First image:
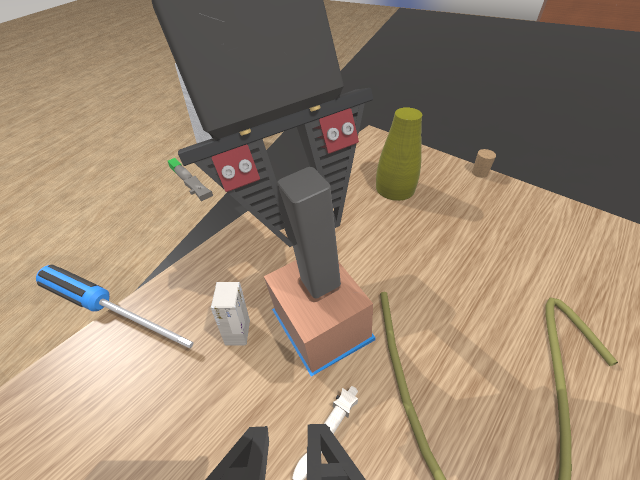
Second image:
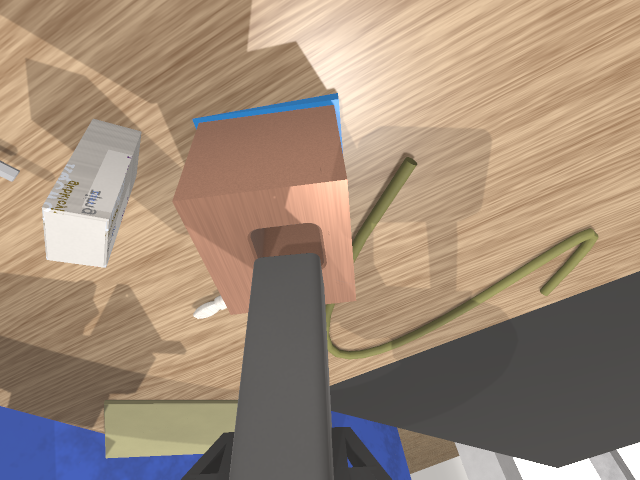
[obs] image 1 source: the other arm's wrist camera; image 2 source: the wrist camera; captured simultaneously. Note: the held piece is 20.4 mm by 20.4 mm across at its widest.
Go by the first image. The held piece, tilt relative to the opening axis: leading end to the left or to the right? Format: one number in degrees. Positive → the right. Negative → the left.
1
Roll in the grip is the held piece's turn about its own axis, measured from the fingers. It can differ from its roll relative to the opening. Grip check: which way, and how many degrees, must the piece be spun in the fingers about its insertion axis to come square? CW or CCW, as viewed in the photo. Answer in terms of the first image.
CW 4°
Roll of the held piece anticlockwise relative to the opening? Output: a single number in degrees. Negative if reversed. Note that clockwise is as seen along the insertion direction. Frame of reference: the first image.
-1
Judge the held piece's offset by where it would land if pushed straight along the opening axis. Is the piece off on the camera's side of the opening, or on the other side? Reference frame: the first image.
the camera's side
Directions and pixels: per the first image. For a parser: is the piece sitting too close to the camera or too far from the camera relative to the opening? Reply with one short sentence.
It is too close to the camera.
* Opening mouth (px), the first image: (318, 283)
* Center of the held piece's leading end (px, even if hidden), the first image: (320, 281)
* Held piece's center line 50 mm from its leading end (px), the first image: (311, 228)
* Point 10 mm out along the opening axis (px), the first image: (317, 274)
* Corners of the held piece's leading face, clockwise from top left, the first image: (300, 278), (326, 264), (341, 285), (315, 299)
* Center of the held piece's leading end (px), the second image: (290, 275)
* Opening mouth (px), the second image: (288, 251)
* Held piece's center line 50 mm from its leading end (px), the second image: (286, 445)
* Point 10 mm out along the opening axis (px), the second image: (288, 275)
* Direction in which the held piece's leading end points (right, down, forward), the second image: [-0.04, -0.72, 0.70]
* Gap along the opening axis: 6.8 mm
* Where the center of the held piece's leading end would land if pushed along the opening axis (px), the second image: (290, 259)
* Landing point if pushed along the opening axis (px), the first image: (321, 287)
